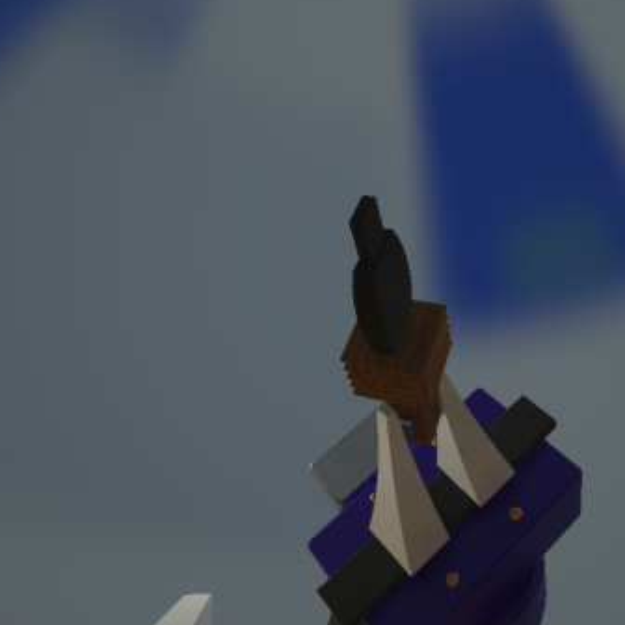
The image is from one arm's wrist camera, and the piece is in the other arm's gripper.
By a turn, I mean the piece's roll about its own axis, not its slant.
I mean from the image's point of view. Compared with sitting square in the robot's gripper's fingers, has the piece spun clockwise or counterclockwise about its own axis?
counterclockwise
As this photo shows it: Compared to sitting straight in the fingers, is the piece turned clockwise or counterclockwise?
counterclockwise
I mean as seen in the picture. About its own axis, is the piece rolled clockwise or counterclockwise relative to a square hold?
counterclockwise
